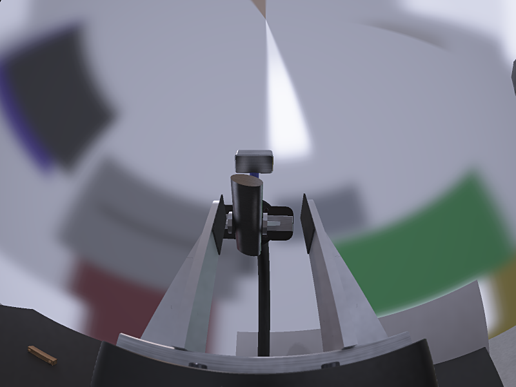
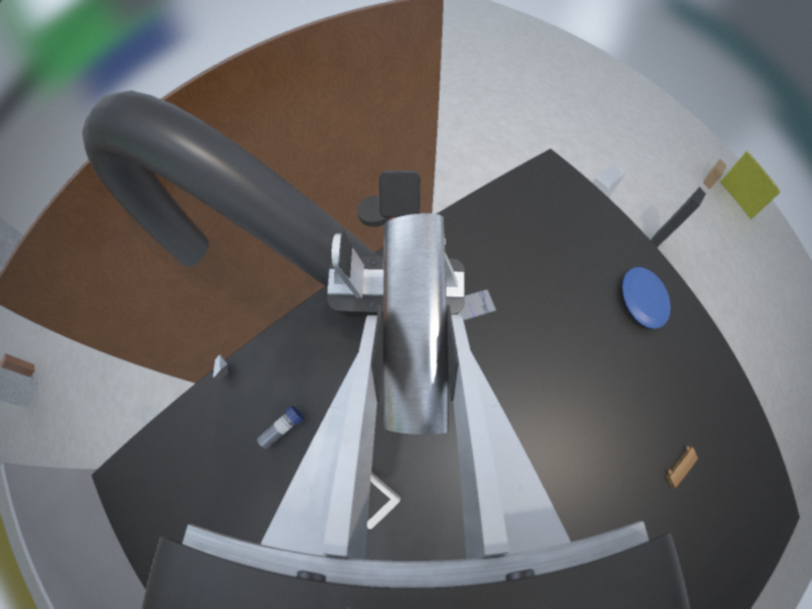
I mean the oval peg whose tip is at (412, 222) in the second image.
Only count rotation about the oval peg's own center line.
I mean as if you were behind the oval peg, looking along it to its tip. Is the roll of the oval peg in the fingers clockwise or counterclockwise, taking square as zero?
Counterclockwise

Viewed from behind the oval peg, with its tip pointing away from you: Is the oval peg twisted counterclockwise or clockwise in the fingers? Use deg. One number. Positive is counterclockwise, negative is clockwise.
+22

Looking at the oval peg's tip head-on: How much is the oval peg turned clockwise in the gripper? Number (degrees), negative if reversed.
+22

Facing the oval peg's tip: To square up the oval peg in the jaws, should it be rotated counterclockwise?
Yes
